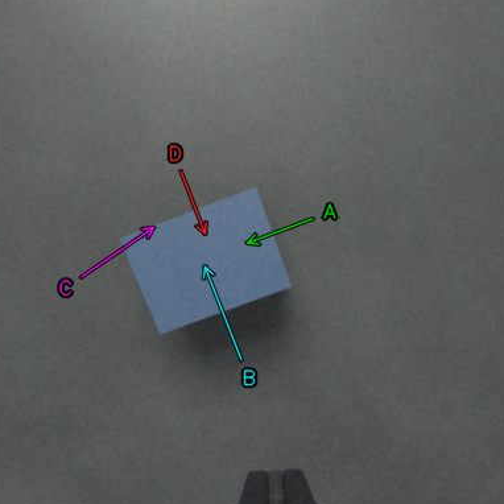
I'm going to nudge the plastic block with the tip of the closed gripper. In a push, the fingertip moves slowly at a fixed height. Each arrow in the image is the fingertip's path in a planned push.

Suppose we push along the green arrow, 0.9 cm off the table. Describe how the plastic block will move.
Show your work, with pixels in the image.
The push goes from (312, 218) to (247, 243).
In the image, it goes mostly left.
The center of mass is at (211, 257). Projected to the push's height, it's at (214, 254).
The push's line passes through the center of mass.
Pushing left, through the center of mass, slides it with almost no turn.
Answer: It slides along with almost no turn.
